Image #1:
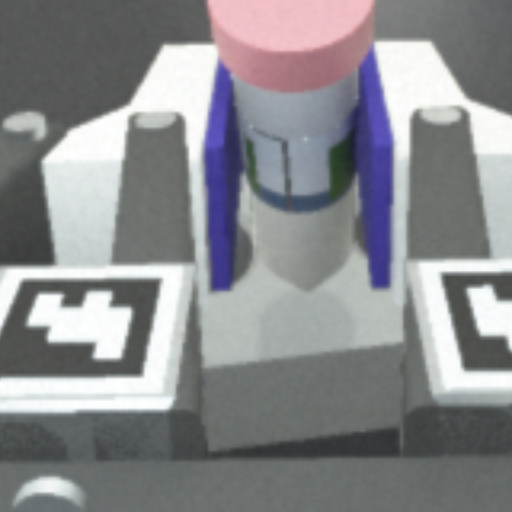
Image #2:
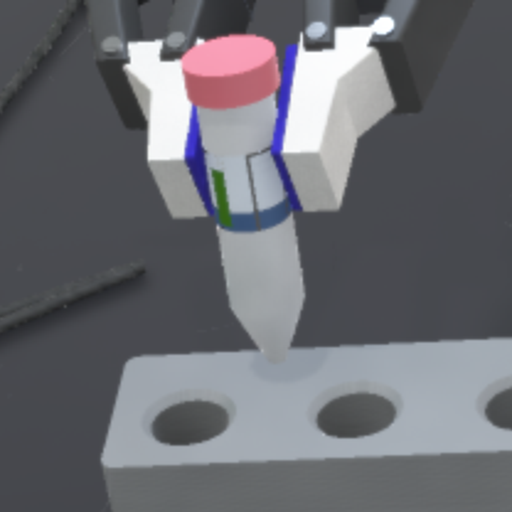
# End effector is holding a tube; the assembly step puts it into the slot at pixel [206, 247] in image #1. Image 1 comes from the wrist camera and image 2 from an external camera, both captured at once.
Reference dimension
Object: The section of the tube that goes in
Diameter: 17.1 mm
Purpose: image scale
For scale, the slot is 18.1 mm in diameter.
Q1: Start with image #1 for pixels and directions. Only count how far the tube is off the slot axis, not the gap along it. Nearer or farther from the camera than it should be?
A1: nearer

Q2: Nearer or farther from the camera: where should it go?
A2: farther

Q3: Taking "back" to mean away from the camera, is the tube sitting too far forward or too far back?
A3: too far forward

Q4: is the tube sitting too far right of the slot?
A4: yes

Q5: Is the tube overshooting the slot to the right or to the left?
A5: right

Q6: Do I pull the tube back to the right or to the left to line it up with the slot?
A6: left

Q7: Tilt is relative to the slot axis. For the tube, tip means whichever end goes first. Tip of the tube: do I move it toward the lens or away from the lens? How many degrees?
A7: Toward the lens, 5°

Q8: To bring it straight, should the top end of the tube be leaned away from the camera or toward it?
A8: Lean it 5 degrees away from the camera.

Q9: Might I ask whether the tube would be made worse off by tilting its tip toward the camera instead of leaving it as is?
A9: No
